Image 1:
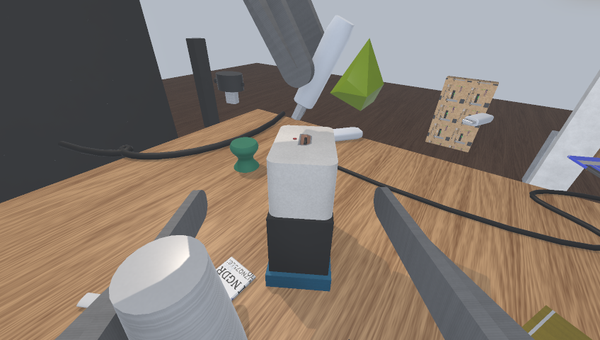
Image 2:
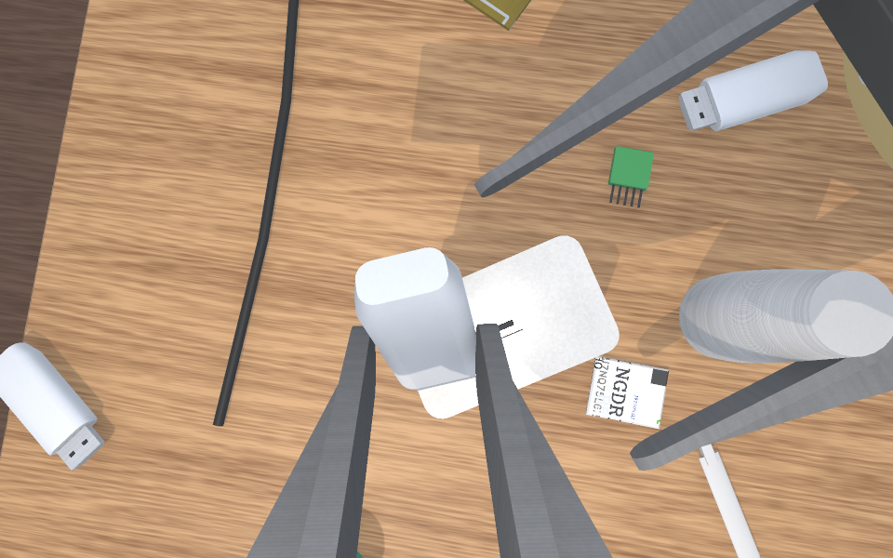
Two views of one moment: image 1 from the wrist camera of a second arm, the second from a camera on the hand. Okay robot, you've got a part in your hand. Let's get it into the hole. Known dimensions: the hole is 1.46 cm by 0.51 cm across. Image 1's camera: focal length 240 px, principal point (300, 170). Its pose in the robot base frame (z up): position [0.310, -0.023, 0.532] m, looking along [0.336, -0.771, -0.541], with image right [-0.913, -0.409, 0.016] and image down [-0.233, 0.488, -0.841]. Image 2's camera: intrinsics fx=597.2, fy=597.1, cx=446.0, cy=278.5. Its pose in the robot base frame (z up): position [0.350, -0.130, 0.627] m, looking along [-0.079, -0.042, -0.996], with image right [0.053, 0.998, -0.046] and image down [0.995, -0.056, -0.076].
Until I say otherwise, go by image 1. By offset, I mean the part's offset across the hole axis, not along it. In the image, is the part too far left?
Yes
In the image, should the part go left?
No
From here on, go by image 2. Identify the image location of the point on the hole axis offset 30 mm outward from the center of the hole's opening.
(484, 338)
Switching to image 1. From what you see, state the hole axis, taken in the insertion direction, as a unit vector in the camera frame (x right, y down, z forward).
[-0.02, 0.88, 0.47]
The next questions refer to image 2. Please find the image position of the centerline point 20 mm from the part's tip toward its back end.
(430, 342)
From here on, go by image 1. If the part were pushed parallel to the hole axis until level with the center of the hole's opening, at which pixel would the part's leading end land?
(297, 130)
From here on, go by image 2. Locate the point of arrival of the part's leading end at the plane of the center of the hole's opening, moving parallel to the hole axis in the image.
(449, 371)
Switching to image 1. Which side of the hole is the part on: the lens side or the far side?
the far side
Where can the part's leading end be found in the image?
(298, 115)
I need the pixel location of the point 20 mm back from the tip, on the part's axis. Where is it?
(314, 81)
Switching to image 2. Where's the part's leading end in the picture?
(444, 375)
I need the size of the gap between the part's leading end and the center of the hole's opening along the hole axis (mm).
8.6
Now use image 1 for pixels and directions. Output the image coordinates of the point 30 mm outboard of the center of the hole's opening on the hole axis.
(307, 76)
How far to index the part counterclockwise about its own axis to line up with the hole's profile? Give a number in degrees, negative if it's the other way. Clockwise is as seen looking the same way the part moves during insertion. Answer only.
+9
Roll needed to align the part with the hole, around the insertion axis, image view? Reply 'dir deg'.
ccw 9
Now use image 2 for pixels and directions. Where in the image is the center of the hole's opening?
(491, 331)
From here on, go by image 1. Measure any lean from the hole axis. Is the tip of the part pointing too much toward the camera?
No
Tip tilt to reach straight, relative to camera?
10° toward the camera.
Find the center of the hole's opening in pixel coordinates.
(305, 139)
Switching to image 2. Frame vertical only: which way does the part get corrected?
Toward the top
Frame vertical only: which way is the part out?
Toward the bottom
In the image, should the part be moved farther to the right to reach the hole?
Yes
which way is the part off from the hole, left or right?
left
